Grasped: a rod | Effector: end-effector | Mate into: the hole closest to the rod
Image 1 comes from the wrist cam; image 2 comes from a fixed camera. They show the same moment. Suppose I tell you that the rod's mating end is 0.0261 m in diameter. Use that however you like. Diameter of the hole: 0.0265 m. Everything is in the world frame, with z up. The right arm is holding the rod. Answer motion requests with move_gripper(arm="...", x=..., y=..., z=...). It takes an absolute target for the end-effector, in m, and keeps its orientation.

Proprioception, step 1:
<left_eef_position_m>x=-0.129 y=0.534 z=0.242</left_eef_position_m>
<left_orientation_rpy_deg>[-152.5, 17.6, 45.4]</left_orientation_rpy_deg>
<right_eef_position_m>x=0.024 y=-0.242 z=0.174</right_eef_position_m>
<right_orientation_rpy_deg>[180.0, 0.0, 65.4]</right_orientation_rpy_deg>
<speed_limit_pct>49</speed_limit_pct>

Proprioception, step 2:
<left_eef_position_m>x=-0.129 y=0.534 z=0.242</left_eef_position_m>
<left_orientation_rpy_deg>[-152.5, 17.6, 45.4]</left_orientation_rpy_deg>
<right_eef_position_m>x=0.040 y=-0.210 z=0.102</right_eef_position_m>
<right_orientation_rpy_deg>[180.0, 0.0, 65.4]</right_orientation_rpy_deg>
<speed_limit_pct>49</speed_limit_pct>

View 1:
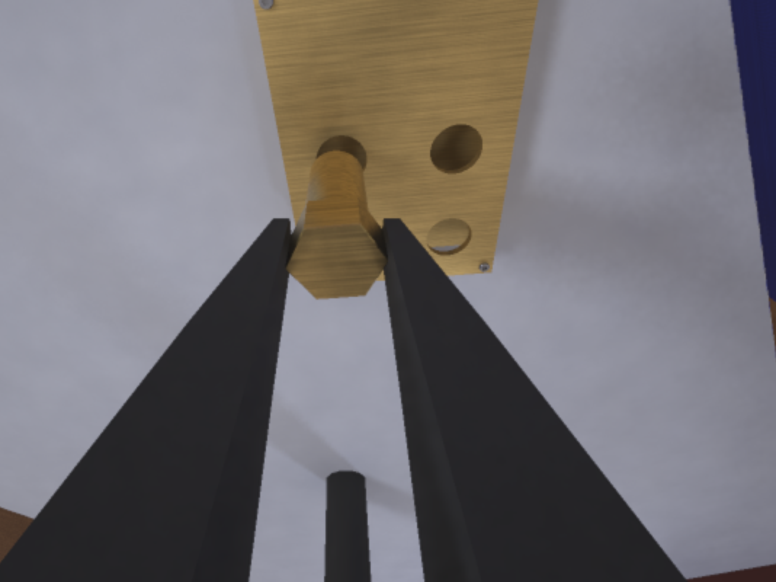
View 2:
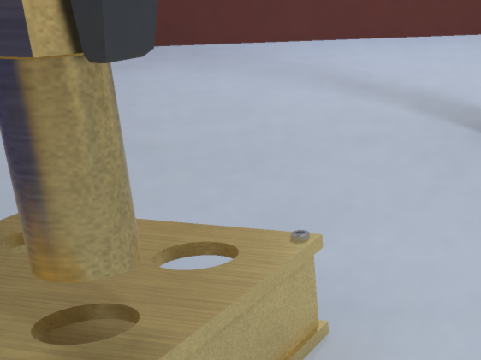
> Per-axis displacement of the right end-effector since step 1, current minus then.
x=0.016 y=0.032 z=-0.072
